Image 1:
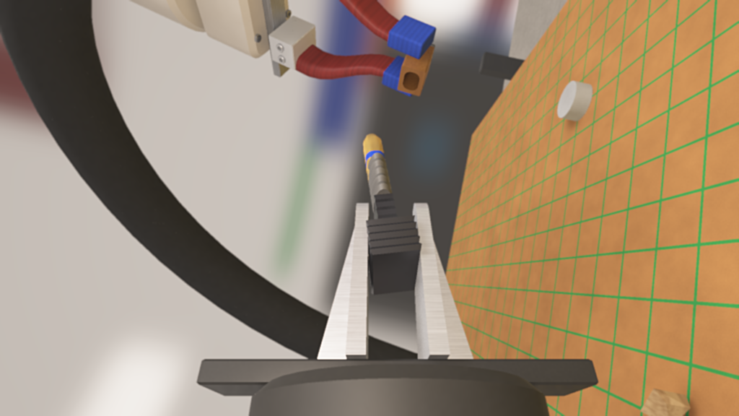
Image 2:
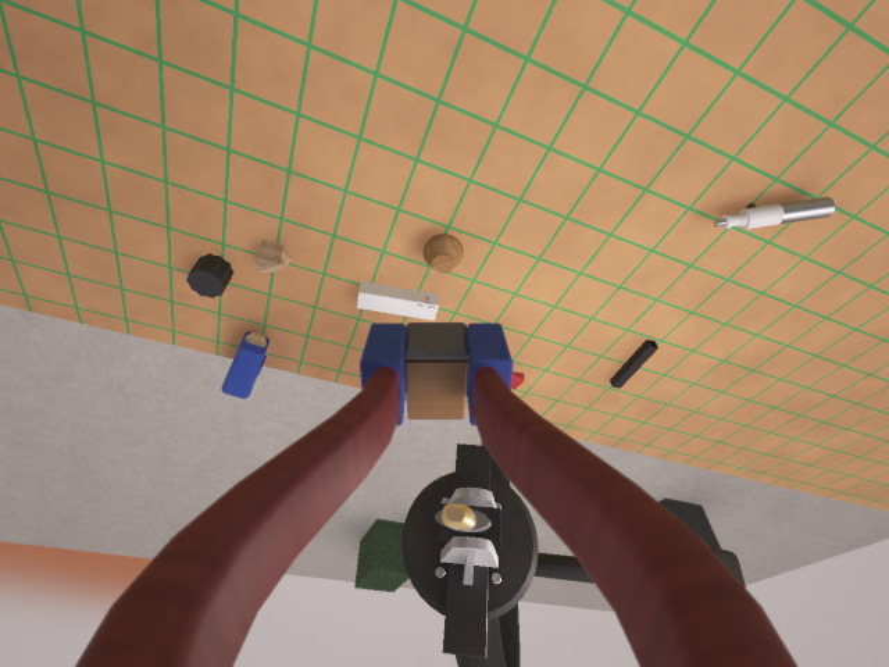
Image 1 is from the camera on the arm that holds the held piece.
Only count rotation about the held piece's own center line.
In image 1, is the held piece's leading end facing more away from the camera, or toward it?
Away
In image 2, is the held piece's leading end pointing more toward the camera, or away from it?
Toward
